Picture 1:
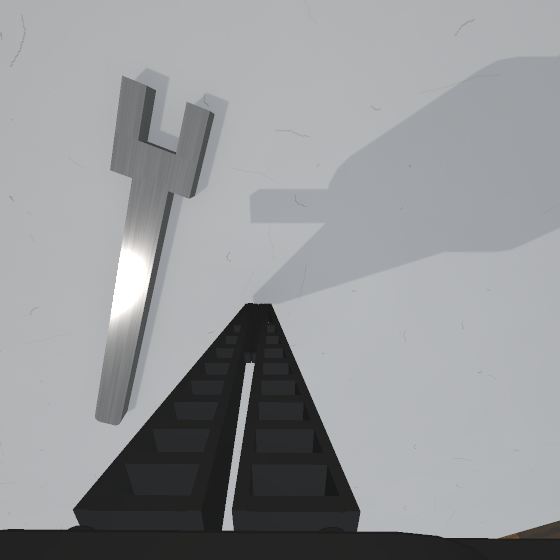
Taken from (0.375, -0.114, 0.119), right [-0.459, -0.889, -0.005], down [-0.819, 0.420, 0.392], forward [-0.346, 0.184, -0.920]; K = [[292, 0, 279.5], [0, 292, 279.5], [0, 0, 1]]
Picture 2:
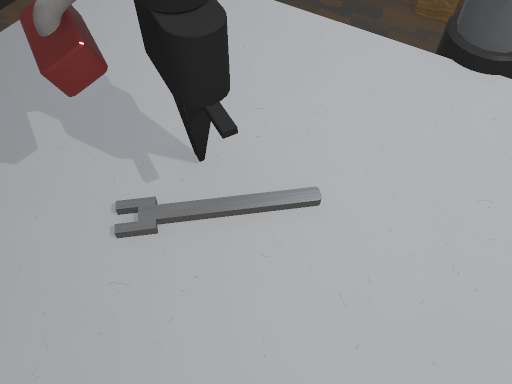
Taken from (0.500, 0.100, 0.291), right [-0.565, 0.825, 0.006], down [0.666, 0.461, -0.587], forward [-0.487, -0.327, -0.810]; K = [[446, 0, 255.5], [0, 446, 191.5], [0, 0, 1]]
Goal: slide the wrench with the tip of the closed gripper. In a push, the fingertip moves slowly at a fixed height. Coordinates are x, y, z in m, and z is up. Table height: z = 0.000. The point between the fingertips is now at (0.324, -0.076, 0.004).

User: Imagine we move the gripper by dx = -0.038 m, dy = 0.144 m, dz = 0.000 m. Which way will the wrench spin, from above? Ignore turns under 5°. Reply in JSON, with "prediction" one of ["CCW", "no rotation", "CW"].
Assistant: {"prediction": "no rotation"}
